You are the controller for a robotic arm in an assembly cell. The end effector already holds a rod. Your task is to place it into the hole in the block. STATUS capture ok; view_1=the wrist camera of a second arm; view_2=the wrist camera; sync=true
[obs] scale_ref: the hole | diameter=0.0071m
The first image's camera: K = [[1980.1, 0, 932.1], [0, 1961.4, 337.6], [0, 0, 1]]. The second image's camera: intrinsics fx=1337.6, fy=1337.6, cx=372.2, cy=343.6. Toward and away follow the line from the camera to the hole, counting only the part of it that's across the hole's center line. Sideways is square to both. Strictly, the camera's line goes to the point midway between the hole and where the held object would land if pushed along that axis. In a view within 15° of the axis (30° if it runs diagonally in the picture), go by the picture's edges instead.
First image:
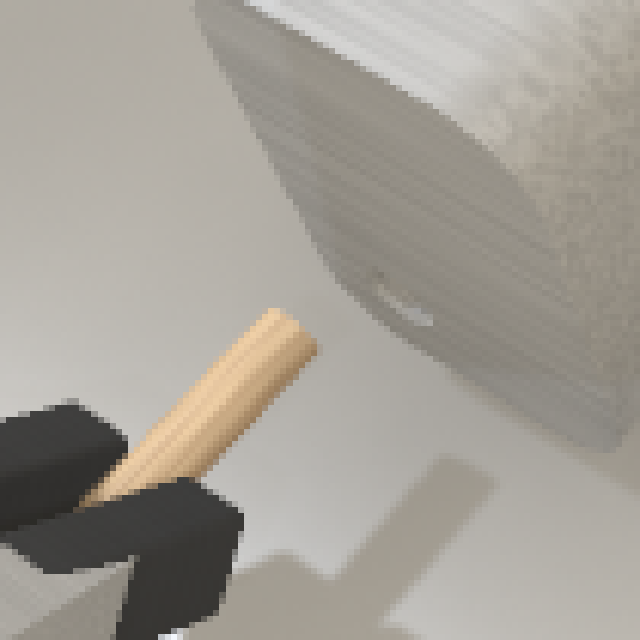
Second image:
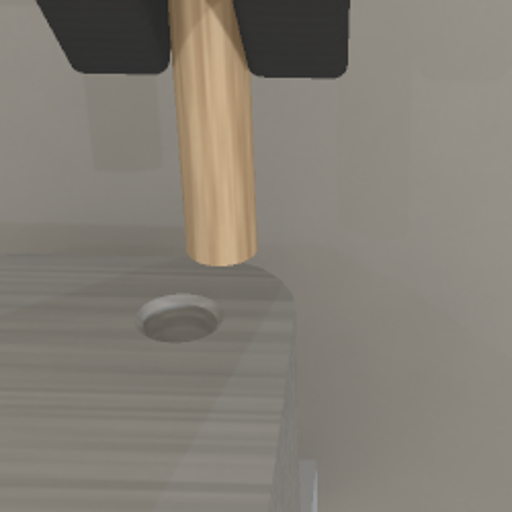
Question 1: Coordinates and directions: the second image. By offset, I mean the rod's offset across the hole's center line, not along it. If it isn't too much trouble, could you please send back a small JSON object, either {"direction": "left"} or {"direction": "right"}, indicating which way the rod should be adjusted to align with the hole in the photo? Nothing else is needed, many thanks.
{"direction": "left"}
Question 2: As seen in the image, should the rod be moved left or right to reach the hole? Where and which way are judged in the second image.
Left
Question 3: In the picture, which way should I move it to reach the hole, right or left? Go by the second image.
left
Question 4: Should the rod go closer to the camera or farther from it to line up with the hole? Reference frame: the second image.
Farther
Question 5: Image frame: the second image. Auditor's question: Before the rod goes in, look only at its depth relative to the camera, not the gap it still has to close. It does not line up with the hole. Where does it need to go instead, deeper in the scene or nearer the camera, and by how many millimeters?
Deeper in the scene, 3.0 mm
